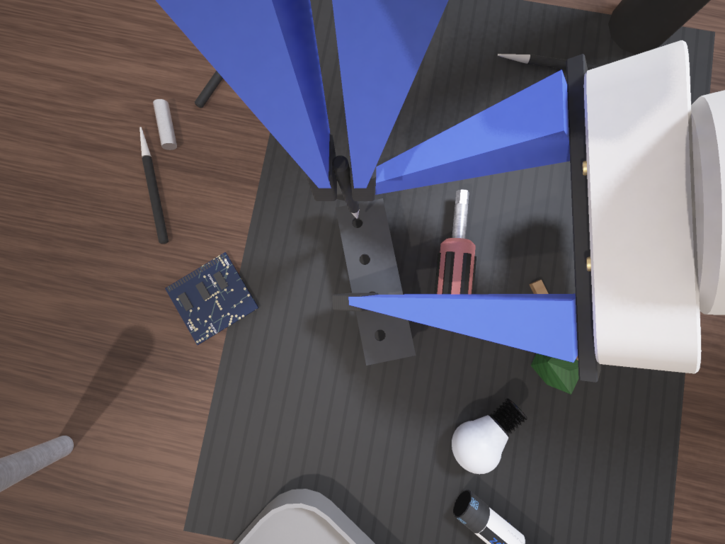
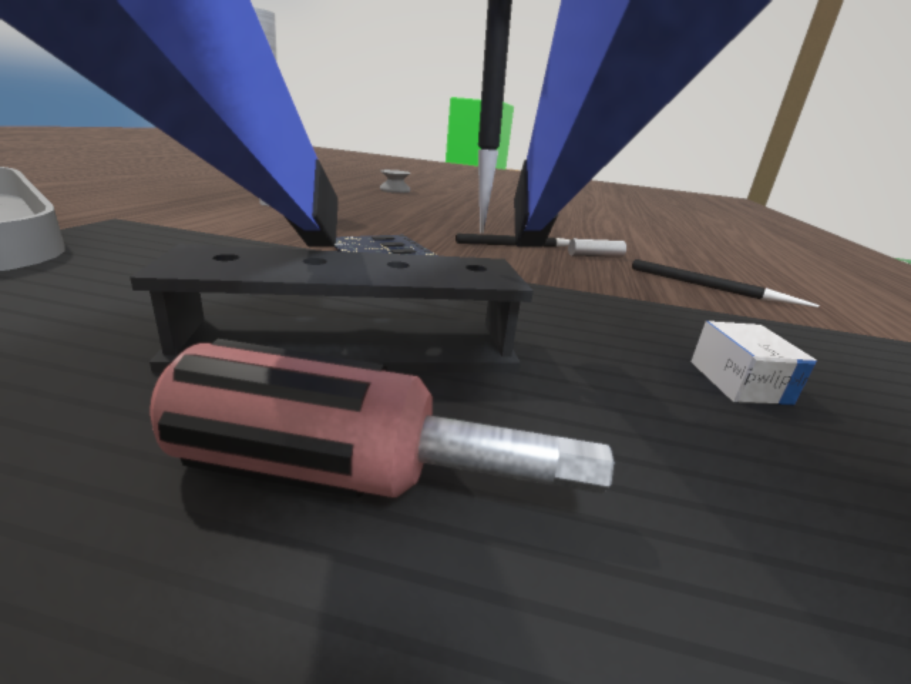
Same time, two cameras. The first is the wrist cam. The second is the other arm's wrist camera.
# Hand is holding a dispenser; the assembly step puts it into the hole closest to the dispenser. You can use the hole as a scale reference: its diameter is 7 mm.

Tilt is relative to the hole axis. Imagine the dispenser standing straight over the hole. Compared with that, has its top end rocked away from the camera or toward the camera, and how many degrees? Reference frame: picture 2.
Away from the camera, 2.3 degrees.

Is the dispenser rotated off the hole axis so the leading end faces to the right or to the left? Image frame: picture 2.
Right

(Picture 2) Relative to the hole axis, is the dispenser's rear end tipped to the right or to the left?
Left
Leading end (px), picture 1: (357, 217)
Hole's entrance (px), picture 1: (357, 222)
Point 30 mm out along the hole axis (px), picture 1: (355, 209)
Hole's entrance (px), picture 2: (476, 268)
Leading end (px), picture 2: (481, 232)
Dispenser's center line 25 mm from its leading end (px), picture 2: (488, 142)
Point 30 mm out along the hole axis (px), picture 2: (488, 166)
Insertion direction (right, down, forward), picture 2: [-0.09, 0.89, 0.44]
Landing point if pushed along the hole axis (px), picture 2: (477, 268)
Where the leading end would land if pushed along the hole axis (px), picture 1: (357, 222)
